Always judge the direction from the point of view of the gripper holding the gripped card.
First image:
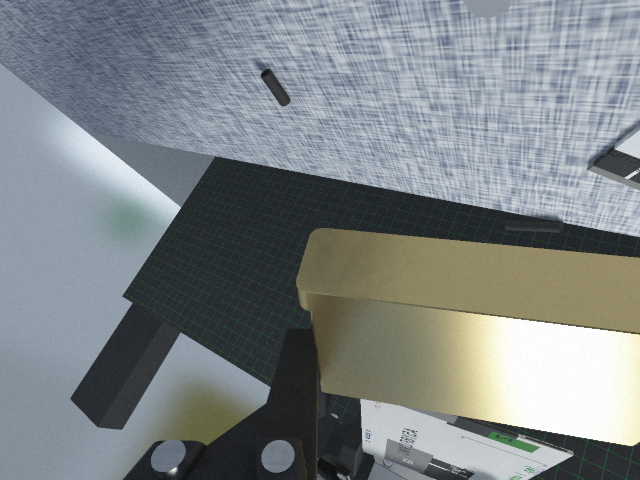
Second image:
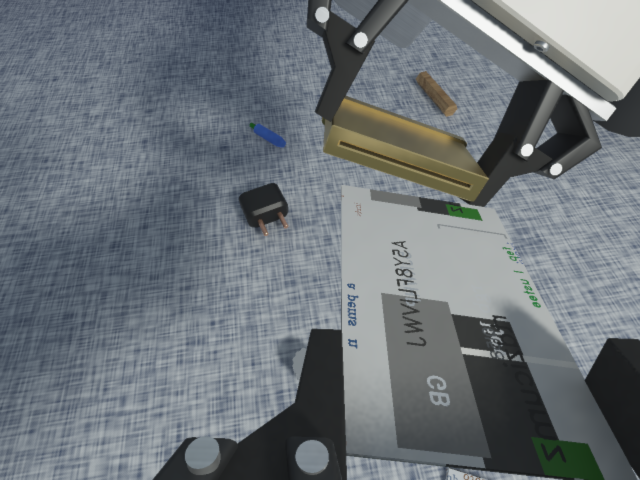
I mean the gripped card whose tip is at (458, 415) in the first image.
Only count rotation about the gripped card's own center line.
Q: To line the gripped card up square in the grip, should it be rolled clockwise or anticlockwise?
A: Anticlockwise
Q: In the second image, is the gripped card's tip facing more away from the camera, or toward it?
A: Away
